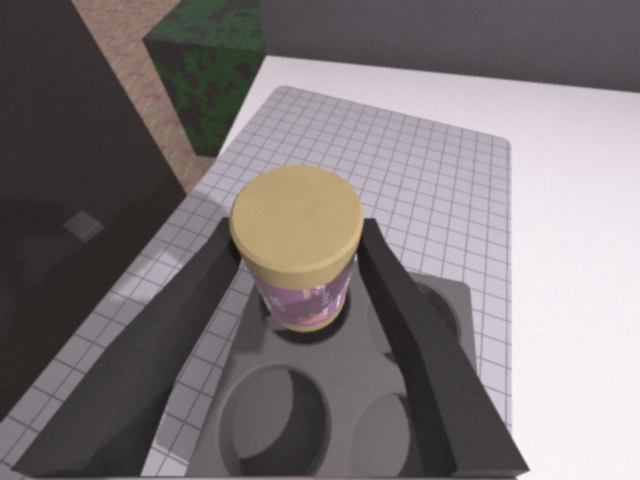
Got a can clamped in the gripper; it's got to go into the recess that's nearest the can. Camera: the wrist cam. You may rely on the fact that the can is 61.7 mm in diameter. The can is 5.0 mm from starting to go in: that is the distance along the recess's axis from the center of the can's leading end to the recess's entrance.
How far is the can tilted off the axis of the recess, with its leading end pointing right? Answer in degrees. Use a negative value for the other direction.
+1
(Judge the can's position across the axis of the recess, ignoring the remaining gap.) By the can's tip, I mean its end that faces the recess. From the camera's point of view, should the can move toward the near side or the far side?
Toward the near side.
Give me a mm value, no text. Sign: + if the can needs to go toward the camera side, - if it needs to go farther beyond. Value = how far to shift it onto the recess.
3.0
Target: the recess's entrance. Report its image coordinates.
(305, 297)
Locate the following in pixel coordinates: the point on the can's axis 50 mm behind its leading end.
(302, 263)
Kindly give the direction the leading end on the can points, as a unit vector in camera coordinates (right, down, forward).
[-0.01, 0.53, 0.85]
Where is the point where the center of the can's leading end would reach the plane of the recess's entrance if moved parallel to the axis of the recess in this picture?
(305, 294)
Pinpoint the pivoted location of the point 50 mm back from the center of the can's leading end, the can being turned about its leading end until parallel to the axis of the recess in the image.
(303, 263)
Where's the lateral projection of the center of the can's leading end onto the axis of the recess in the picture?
(305, 295)
